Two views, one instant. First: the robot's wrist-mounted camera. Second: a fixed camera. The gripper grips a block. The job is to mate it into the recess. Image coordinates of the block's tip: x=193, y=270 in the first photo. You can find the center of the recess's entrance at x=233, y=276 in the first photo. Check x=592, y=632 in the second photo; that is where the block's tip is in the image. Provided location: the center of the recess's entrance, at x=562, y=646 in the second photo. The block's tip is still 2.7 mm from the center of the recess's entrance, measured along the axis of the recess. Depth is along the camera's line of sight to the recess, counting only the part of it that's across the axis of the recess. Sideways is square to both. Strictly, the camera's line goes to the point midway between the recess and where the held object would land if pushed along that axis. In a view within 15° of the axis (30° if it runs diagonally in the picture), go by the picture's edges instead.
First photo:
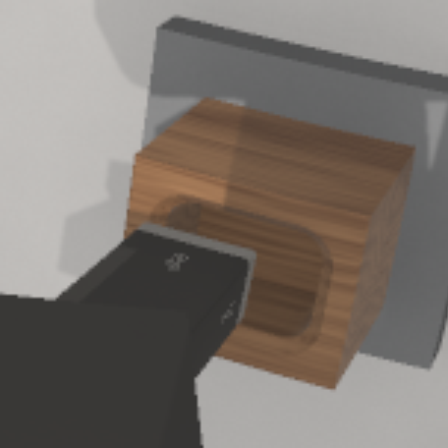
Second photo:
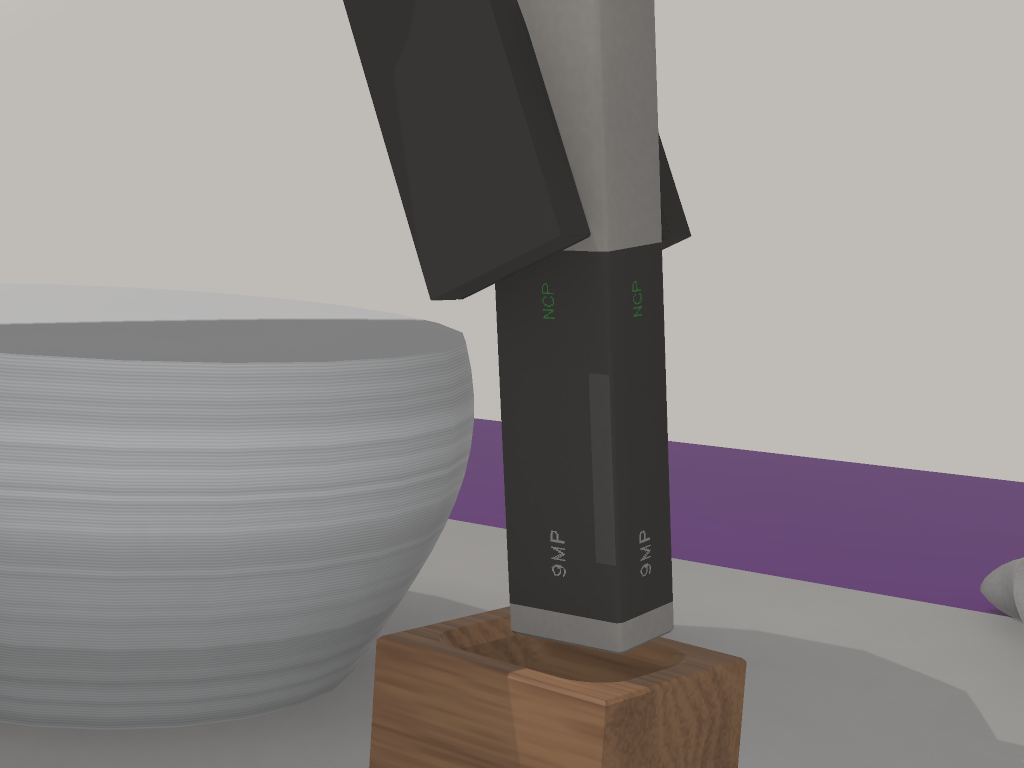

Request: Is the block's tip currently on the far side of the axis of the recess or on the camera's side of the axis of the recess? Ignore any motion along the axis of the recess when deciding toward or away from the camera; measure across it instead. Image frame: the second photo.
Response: camera's side

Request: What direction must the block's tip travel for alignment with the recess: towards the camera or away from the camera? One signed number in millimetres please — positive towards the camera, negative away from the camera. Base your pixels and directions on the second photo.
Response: -3.2

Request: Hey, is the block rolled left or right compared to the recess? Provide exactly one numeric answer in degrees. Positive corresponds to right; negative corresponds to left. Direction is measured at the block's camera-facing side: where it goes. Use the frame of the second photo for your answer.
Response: 0

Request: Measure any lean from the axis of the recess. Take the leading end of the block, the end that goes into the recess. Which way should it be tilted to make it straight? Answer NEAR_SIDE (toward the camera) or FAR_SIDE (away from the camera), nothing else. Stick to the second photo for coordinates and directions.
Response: NEAR_SIDE

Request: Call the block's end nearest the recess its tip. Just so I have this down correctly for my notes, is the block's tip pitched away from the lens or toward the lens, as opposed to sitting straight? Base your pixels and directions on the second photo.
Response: Away

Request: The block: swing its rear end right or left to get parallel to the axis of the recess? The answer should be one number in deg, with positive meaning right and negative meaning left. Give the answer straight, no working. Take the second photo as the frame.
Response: 6

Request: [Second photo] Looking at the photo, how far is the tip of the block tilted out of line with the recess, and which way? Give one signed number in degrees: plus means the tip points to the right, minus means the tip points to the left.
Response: 6°

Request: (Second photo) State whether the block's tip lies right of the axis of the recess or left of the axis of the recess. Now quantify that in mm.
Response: 3.0 mm right

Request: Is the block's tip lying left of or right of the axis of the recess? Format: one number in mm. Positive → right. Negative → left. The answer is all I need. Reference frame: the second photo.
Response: 3.0
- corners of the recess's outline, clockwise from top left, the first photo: x=164, y=200, x=323, y=244, x=302, y=350, x=149, y=305
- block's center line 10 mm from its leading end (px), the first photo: x=165, y=299
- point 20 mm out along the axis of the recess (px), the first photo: x=167, y=351
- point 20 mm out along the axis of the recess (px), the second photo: x=575, y=460
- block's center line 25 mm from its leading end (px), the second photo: x=582, y=394
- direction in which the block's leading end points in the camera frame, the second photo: [0.04, 0.98, 0.17]
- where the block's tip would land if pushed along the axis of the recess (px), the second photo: x=590, y=657
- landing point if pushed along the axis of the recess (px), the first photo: x=201, y=261

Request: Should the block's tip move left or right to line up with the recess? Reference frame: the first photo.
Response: right

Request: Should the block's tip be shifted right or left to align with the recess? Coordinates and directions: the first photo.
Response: right
